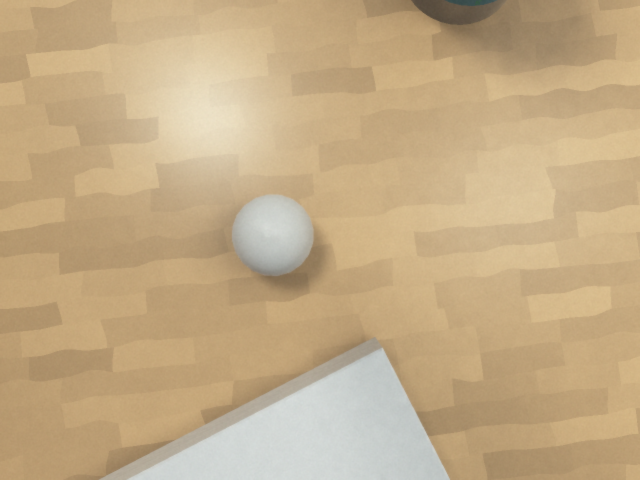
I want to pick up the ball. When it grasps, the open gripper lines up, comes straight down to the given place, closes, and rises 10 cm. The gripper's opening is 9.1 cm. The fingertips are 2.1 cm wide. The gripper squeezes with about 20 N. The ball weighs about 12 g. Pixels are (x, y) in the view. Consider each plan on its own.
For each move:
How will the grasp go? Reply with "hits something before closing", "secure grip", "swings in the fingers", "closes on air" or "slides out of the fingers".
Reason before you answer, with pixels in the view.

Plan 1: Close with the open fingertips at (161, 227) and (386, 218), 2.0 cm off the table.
Way in: clear.
The fingers overlap it by 1.3 cm from their tips.
Width at the pads: 3.1 cm
Once gripped, the pads press on it about 10° from head-on.
Weight: about 12 g
Center of mass: (273, 235), 0.4 cm horizontally from the middle of where it's gripped
The pads can hold that.
Answer: secure grip

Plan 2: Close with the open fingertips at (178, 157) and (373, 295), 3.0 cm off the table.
Way in: clear.
The fingers overlap it by 0.3 cm from their tips.
They meet a corner or a slope.
That's too steep for friction to hold.
Answer: slides out of the fingers

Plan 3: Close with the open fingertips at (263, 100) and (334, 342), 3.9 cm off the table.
Way in: clear.
Between the pads: nothing. They close 0.6 cm short of it.
Answer: closes on air
